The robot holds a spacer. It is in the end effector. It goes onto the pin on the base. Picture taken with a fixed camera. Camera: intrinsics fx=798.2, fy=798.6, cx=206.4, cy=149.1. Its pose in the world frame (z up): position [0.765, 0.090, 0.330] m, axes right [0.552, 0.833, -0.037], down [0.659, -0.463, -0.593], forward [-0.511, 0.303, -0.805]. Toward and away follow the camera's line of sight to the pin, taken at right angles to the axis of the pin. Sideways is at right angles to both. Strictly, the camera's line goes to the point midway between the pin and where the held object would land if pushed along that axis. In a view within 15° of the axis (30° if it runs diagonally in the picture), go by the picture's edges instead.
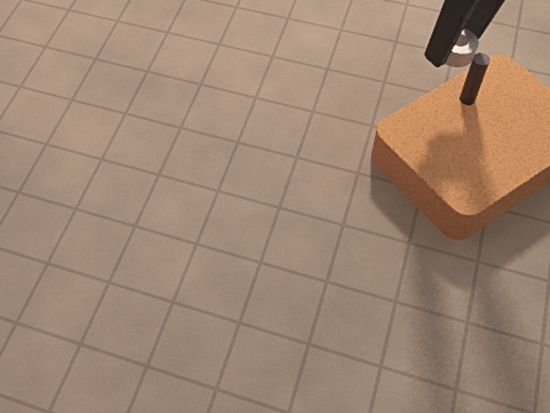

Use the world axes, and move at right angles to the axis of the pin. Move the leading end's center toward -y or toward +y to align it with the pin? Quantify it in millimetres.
9.2 mm +y
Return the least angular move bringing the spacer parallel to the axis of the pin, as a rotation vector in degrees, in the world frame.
[5, 0, 0]
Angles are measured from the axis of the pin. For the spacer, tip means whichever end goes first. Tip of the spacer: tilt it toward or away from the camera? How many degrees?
Away, 4°
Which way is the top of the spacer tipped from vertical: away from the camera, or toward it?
away
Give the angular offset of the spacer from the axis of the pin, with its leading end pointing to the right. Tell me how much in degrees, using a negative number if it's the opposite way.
-3
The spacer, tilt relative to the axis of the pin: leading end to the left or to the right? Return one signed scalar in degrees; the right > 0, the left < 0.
-3
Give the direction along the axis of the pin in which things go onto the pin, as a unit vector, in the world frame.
[0.00, 0.00, -1.00]
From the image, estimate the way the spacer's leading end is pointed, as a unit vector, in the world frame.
[0.00, -0.09, -1.00]
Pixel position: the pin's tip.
x=481, y=58
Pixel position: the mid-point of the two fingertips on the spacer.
x=451, y=47
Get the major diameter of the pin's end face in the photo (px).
17
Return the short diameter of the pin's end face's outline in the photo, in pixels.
12
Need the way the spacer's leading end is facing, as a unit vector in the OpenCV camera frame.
[-0.04, 0.63, 0.77]
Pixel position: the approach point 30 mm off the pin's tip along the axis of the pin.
x=498, y=11
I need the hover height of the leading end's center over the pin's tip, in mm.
0.9
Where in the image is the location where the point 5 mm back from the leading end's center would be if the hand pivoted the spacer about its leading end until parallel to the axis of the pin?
x=455, y=46
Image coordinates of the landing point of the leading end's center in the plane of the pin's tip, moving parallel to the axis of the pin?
x=452, y=55
